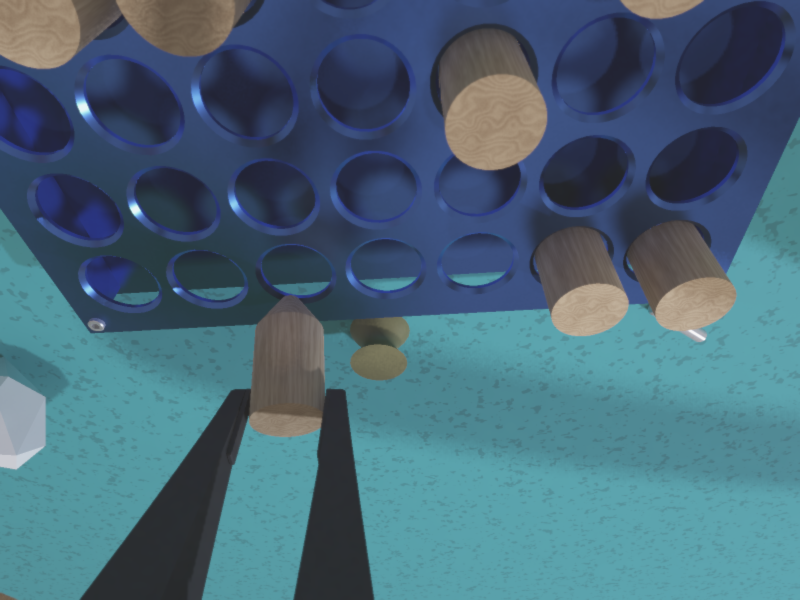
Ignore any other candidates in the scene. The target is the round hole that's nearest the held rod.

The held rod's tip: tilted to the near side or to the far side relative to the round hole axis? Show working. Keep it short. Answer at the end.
Tip at [290, 300]
30 mm back along its center line: [288, 378]
If it were straight, that would be at [275, 371]
The difference has a component of 5.7 px to the far side
At about 2.02 px/mm, that's 5.7 / 2.02 = 2.8 mm
Its rear end leans asin(2.8 / 30) = 5° that way, so its tip points to the near side
Answer: Near side
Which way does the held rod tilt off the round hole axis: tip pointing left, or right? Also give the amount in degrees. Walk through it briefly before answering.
Tip at [290, 300]
30 mm back along its center line: [288, 378]
If it were straight, that would be at [275, 371]
The difference has a component of 14.3 px right
At about 3.41 px/mm, that's 14.3 / 3.41 = 4.2 mm
Its rear end leans asin(4.2 / 30) = 8° that way, so its tip points left
Answer: 8 deg left
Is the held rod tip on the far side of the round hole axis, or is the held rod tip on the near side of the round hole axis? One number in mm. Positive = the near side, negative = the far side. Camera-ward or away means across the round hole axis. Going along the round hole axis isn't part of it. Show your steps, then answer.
Tip at [290, 300], round hole at [296, 275]
Gap along the axis ≈ 2.1 mm
Pushed straight in, it lands at [291, 296]
Its miss has a component of 21.1 px to the far side
Scale that way ≈ 2.16 px/mm
Offset = 21.1 / 2.16 = 9.8 mm
Answer: -9.8
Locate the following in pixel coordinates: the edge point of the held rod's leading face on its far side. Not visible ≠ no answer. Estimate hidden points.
[289, 305]
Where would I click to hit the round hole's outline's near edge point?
[301, 248]
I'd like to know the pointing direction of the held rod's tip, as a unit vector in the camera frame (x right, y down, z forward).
[-0.11, -0.78, 0.61]
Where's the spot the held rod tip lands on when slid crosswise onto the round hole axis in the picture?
[295, 279]
